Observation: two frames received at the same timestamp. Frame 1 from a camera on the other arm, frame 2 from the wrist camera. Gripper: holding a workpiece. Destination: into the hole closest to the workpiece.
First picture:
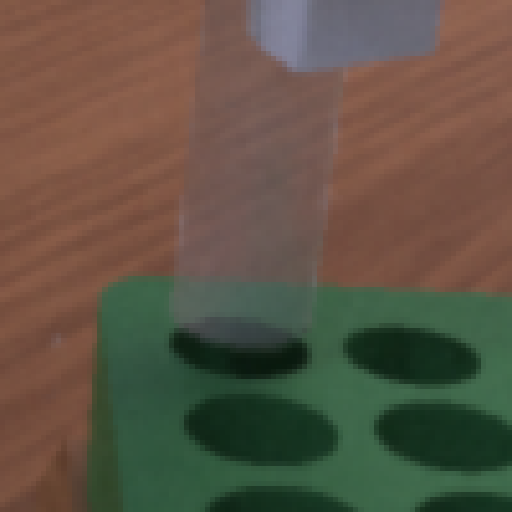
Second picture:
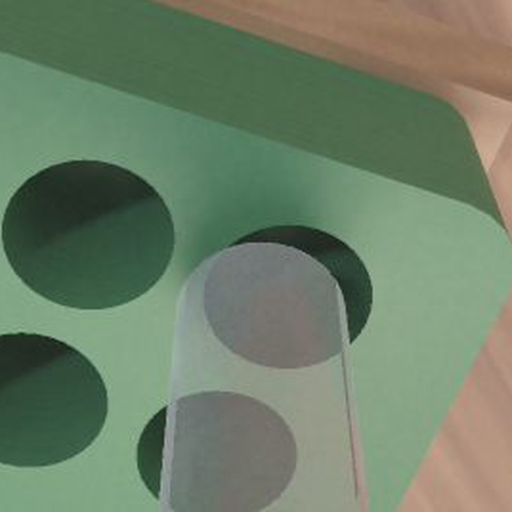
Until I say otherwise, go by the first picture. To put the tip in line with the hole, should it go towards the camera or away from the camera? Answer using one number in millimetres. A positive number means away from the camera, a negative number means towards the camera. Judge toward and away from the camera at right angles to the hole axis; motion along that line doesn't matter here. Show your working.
The first picture: tip at (240, 323), hole at (239, 347)
The second picture: tip at (260, 308), hole at (288, 298)
Let g be the gap along the axis, d the offset away from the first picture's camera, and s the offset to the right in the first picture
s ≈ -0.2 mm
In the first picture it looks 2.4 mm out along the axis: 0.91 g + 0.41 d = 2.4
In the second picture it looks -2.4 mm across the axis (right is positive): 0.83 d - 0.55 s = -2.4
Solving: g = 4.0 mm, d = -3.0 mm
=> 3.0
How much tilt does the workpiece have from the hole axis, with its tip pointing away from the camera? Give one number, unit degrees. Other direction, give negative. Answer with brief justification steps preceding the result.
Tip at (240, 323)
20 mm back along its center line: (262, 138)
If it were straight, that would be at (261, 136)
The difference has a component of 1.0 px towards the camera
At about 3.16 px/mm, that's 1.0 / 3.16 = 0.3 mm
Its back end leans asin(0.3 / 20) = 1° that way, so its tip points away from the camera
=> 1
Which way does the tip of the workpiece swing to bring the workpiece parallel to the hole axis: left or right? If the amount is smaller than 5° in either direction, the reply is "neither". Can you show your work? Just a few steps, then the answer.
Tip at (240, 323)
20 mm back along its center line: (262, 138)
If it were straight, that would be at (261, 136)
The difference has a component of 0.9 px right
At about 10.26 px/mm, that's 0.9 / 10.26 = 0.1 mm
Its back end leans asin(0.1 / 20) = 0° that way
=> neither
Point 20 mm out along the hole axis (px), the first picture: (260, 165)
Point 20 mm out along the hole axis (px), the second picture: (299, 454)
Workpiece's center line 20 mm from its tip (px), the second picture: (262, 473)
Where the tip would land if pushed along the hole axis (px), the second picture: (259, 282)
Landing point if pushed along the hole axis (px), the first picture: (236, 358)
